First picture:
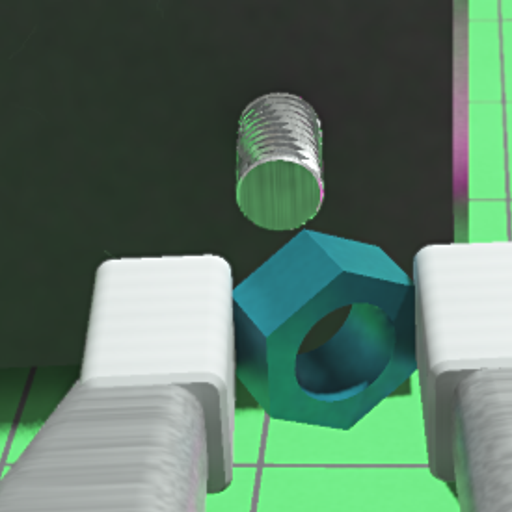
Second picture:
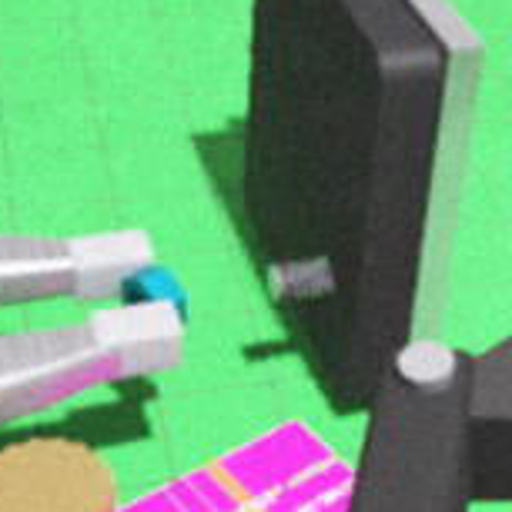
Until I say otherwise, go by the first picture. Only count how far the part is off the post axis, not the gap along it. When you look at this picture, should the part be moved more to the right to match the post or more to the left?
left
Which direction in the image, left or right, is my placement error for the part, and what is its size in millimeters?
Right, 2.0 mm
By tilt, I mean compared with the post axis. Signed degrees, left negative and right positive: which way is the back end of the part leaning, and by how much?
+25.6°
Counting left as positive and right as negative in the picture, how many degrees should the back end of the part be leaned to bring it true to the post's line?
25.6°
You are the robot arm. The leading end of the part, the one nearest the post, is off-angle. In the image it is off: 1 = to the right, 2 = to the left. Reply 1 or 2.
2
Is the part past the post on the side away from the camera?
No
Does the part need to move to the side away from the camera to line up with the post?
Yes
